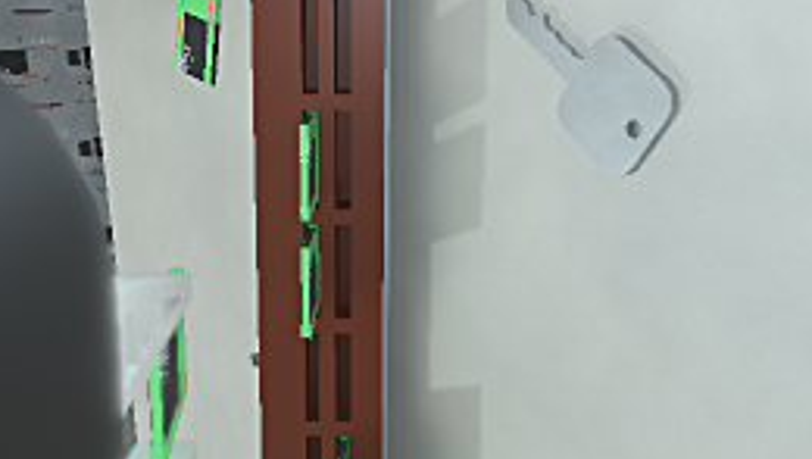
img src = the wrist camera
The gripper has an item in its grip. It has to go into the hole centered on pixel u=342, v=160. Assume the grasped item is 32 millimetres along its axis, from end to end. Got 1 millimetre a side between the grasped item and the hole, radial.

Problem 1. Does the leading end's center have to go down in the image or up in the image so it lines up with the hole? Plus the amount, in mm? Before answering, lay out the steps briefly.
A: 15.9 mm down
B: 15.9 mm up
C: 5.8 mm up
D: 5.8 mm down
Leading end at (179, 330), hole at (342, 160)
Gap along the axis ≈ 89.2 mm
Pushed straight in, it lands at (247, 220)
Its miss has a component of 59.3 px down in the image
Scale that way ≈ 3.74 px/mm
Offset = 59.3 / 3.74 = 15.9 mm
Answer: B
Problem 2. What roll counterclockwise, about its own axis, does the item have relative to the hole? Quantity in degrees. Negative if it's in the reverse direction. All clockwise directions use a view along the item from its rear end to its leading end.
0
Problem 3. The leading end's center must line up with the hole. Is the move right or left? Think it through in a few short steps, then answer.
Leading end at (179, 330), hole at (342, 160)
Gap along the axis ≈ 89.2 mm
Pushed straight in, it lands at (247, 220)
Its miss has a component of 96.4 px left
Scale that way ≈ 3.81 px/mm
Offset = 96.4 / 3.81 = 25.3 mm
Answer: right
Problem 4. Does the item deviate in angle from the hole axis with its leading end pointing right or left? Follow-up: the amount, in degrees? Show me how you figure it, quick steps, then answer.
Leading end at (179, 330)
30 mm back along its center line: (157, 390)
If it were straight, that would be at (139, 393)
The difference has a component of 17.8 px right
At about 6.48 px/mm, that's 17.8 / 6.48 = 2.7 mm
Its rear end leans asin(2.7 / 30) = 5° that way, so its leading end points left
Answer: left, 5 degrees
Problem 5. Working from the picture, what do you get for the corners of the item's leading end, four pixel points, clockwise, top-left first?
(170, 266), (182, 266), (187, 391), (176, 392)
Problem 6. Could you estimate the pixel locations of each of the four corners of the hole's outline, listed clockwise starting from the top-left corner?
(334, 111), (350, 111), (350, 209), (335, 209)
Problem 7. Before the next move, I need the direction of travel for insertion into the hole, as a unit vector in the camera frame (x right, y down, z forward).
[0.00, -0.25, 0.97]
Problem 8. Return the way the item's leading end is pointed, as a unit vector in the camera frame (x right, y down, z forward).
[-0.09, -0.23, 0.97]
